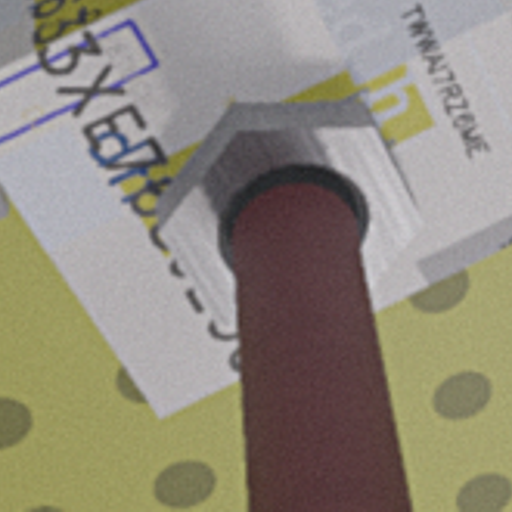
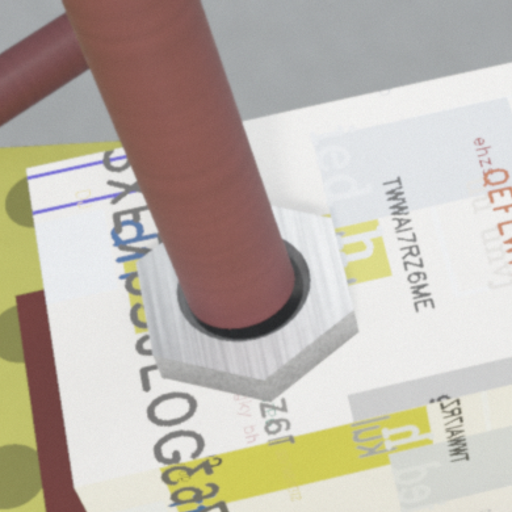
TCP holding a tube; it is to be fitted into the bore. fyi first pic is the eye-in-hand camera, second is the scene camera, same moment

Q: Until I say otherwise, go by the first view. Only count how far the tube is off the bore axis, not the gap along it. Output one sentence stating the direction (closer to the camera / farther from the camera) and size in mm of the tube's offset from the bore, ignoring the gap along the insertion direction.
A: The tube is 0.7 mm farther from the camera.
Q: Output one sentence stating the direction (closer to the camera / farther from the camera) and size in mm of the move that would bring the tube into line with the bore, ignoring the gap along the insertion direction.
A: Move it 0.7 mm closer to the camera.
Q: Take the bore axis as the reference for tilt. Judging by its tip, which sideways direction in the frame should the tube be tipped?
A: Left
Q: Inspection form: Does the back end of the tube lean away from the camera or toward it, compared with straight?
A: The back end leans 6° toward the camera.
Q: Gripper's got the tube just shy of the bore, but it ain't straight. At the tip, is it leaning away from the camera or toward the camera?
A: Away
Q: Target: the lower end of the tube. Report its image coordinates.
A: [295, 239]
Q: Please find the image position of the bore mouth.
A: [294, 228]
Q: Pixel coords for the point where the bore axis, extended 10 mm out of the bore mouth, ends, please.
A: [309, 287]
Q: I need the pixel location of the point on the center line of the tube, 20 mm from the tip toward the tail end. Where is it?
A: [310, 355]
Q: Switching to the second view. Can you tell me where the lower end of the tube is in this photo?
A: [240, 285]
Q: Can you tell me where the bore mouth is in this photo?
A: [243, 285]
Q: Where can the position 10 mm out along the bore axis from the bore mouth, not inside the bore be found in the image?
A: [229, 240]
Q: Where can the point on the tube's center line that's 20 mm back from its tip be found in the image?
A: [200, 179]
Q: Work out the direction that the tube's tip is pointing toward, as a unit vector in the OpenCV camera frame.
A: [0.10, 0.57, 0.82]
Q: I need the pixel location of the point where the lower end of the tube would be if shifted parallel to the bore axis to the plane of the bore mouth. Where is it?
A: [242, 290]
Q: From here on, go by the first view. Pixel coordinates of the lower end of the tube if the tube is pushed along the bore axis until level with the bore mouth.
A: [293, 233]
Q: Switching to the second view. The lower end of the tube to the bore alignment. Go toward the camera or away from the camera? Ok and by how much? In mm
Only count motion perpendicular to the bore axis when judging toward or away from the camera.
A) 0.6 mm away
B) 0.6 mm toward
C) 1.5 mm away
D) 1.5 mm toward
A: A
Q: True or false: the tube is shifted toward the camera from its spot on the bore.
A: True
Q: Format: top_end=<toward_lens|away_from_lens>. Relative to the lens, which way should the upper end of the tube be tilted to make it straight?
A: top_end=toward_lens
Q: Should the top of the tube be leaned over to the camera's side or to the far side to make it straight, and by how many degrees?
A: To the camera's side, 7 degrees.
